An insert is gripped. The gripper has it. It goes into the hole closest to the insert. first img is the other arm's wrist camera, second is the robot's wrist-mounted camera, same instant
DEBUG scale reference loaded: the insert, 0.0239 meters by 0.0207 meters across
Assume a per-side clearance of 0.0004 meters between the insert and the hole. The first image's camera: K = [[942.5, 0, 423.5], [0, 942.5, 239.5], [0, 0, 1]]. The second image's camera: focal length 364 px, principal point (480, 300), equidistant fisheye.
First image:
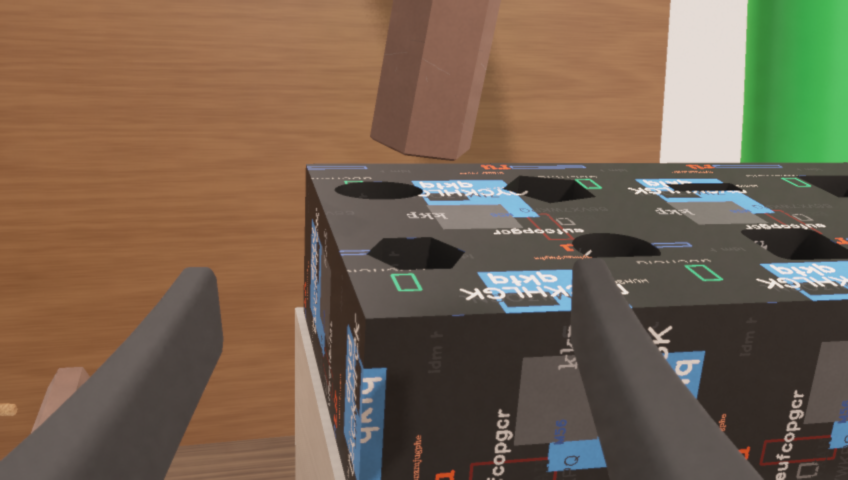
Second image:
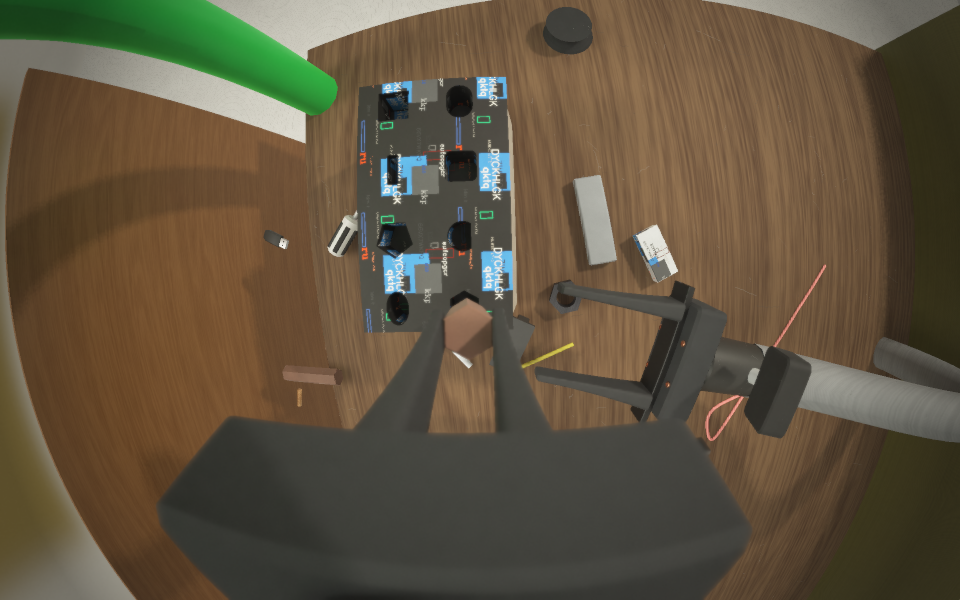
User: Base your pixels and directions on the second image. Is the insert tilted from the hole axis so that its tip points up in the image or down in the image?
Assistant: down
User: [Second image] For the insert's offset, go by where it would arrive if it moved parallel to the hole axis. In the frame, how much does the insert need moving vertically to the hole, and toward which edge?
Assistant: 1 mm, toward the top edge
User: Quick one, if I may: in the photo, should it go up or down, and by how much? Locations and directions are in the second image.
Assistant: Up, 1 mm
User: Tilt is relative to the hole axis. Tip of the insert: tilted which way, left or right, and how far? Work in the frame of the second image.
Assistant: 2° to the left
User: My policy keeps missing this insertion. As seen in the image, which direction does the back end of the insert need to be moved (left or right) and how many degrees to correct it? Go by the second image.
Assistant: Left, 2 degrees
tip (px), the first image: (420, 145)
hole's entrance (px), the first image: (416, 252)
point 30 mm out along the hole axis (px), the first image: (423, 132)
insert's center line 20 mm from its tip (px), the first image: (436, 59)
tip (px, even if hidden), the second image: (467, 315)
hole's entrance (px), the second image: (464, 306)
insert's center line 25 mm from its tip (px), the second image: (467, 319)
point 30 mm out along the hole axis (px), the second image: (462, 314)
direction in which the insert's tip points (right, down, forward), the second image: [-0.04, -0.04, 1.00]
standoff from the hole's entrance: 28 mm
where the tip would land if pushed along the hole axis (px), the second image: (468, 308)
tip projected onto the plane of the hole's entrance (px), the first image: (413, 256)
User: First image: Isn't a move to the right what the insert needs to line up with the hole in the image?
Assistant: Yes
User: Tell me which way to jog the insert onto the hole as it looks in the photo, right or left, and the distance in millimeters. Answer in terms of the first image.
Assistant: Right, 1 millimeter
